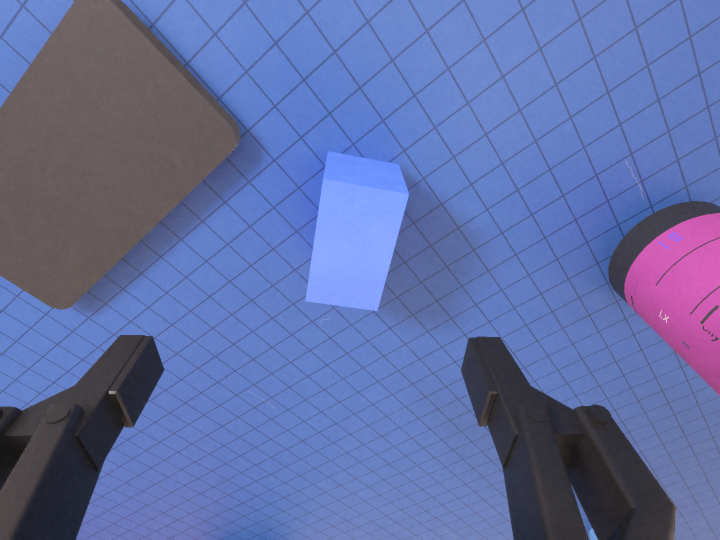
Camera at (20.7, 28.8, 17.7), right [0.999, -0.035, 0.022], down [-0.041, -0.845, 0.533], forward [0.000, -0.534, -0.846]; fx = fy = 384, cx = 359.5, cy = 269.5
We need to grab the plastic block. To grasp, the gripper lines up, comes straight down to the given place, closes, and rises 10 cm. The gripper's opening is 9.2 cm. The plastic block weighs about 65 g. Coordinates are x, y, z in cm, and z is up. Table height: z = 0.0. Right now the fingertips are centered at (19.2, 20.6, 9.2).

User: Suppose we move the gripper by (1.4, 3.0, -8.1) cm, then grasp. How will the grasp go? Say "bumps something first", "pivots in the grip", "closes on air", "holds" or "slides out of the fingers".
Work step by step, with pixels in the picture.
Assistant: Open fingertips: (248, 167) and (457, 171)
Their height above the table: 1.1 cm
Way in: clear.
The fingers overlap it by 2.7 cm from their tips.
Width at the pads: 3.3 cm
Once gripped, the pads press on it head-on.
Weight: about 65 g
Center of mass: (352, 231), 2.7 cm horizontally from the middle of where it's gripped
The pads can hold that.
Answer: holds
